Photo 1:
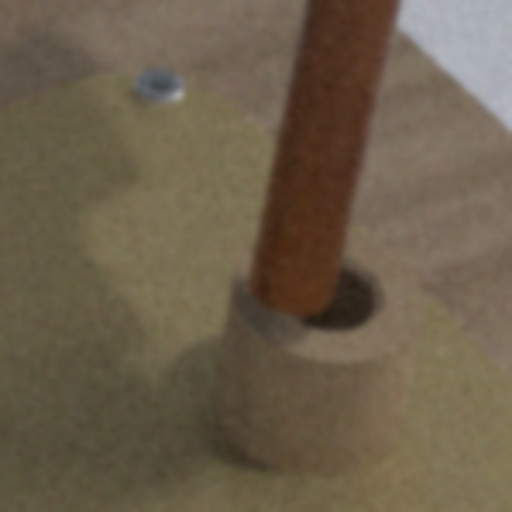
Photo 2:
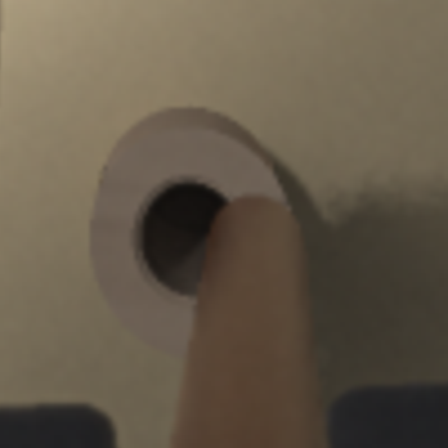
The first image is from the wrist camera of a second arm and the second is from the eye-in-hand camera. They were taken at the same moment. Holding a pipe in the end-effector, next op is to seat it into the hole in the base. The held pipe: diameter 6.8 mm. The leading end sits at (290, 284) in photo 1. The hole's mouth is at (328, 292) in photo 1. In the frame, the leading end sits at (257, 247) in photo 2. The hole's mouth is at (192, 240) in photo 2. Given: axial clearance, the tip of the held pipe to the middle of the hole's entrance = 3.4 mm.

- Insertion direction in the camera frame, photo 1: [-0.06, 0.75, 0.66]
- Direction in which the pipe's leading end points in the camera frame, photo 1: [-0.11, 0.77, 0.63]
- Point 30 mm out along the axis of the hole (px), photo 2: (198, 353)
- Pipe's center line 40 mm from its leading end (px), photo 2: (249, 428)
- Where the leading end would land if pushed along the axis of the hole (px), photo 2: (254, 237)
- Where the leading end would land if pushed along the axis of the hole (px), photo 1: (285, 316)

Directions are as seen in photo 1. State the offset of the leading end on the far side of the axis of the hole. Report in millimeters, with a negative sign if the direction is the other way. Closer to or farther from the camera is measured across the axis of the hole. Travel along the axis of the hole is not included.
-3

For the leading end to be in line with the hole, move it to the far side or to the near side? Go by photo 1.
Far side

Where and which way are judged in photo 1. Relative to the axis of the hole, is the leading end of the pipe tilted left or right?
Left

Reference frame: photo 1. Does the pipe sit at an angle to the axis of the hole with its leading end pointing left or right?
Left

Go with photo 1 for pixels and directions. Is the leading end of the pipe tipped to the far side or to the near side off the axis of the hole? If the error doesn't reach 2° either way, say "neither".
Near side
